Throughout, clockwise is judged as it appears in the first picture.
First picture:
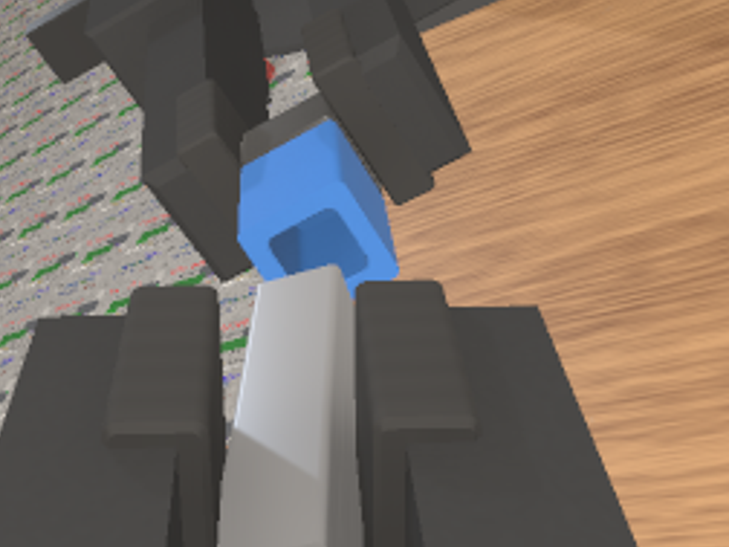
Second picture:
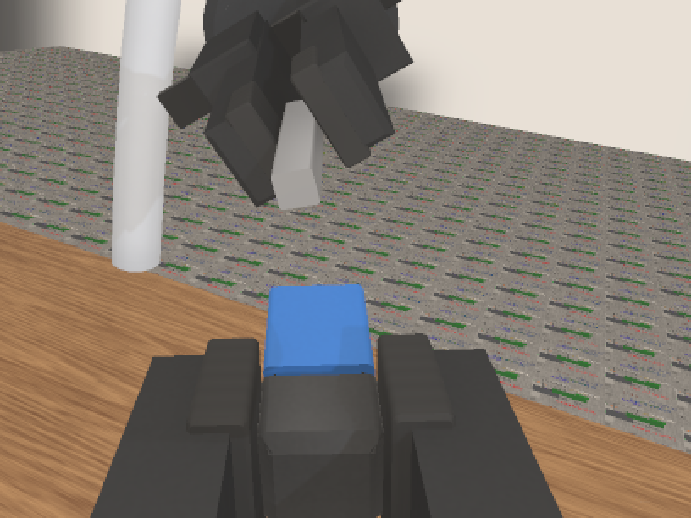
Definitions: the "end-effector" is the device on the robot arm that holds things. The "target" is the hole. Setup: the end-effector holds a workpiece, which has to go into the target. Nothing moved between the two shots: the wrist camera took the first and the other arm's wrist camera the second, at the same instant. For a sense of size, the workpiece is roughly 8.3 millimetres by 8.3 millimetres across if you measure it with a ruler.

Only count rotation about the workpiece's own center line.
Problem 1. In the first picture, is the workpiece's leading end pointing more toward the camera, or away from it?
away
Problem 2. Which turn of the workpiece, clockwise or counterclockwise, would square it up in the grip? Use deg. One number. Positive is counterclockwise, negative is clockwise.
-17.7
